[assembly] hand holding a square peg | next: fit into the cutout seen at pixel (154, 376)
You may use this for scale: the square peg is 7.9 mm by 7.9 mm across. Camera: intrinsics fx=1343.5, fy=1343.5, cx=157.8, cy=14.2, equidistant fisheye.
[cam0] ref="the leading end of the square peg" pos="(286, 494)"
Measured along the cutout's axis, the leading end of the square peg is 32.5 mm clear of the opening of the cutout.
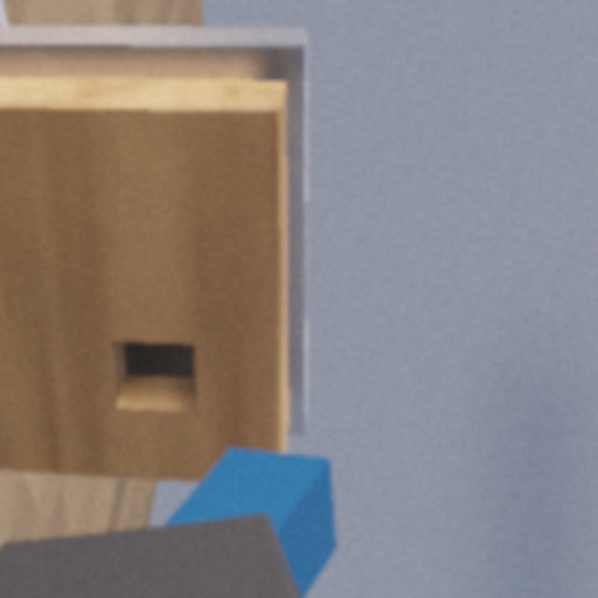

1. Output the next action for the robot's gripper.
Tilt the square peg's back end 19° to the right and 4° further from the camera, pivoting on its tip. Twist it 7° clockwise, as seen from its back end. Move the square peg 12.9 mm to the left and 14.7 mm further from the camera. Then slide it straight in.
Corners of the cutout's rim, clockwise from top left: (111, 340), (194, 344), (197, 411), (116, 407)
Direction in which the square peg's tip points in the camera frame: [0.44, -0.20, 0.88]
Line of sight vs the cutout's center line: 36°
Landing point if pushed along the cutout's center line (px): (306, 276)
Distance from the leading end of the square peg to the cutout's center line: 19.6 mm
